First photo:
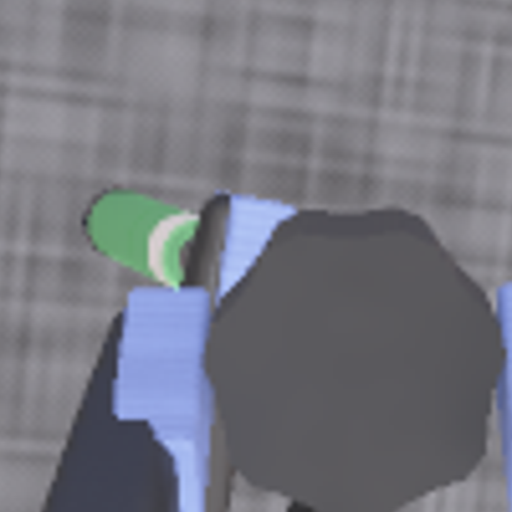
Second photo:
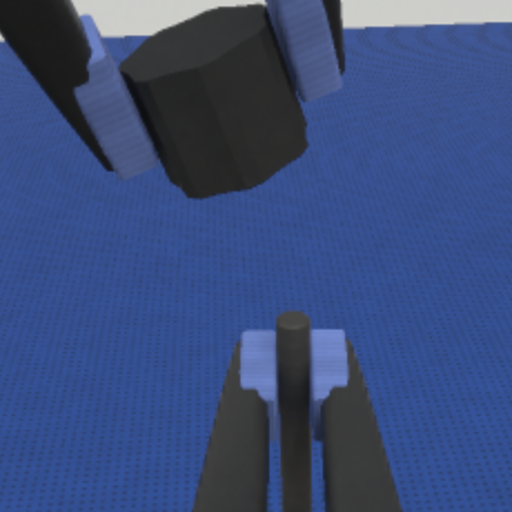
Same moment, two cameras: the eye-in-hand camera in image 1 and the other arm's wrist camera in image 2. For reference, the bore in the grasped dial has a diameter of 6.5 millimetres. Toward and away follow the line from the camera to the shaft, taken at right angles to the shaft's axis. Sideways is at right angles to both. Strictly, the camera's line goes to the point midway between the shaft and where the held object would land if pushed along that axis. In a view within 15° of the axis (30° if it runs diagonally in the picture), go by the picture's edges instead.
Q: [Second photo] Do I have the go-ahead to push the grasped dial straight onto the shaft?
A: Not yet. Tilt the grasped dial's back end 18° right and 4° farther from the camera, pivoting on its leading end. Shift the grasped dial 8 mm right and 1 mm closer to the camera. Then push it straight on.

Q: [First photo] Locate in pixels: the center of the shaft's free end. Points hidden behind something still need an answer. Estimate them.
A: (333, 315)

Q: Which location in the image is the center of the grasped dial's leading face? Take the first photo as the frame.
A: (354, 337)

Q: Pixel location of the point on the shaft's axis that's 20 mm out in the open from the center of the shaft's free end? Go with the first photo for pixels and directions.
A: (397, 343)

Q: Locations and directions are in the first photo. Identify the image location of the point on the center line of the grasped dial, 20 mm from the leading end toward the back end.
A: (355, 376)

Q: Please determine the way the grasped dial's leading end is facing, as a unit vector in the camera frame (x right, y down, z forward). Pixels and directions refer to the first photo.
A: [-0.03, -0.19, 0.98]

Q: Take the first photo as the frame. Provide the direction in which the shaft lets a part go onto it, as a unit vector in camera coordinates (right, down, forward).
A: [-0.34, -0.17, 0.92]

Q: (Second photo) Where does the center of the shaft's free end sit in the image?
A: (292, 317)

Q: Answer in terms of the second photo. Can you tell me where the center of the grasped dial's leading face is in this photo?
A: (240, 157)

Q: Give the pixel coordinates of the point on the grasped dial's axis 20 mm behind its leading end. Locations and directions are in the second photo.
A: (193, 41)

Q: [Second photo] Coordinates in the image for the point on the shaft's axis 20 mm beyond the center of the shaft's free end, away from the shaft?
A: (290, 215)

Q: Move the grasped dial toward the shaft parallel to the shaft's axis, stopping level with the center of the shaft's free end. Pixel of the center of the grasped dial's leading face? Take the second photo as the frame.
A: (249, 315)

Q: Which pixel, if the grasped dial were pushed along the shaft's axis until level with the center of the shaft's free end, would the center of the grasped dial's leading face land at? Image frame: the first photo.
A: (263, 296)

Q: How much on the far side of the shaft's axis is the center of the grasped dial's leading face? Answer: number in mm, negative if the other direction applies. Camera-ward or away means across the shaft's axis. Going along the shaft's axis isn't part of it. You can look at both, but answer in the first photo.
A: -8

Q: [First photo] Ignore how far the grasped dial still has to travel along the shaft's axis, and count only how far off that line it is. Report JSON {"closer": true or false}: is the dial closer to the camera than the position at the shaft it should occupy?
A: {"closer": true}
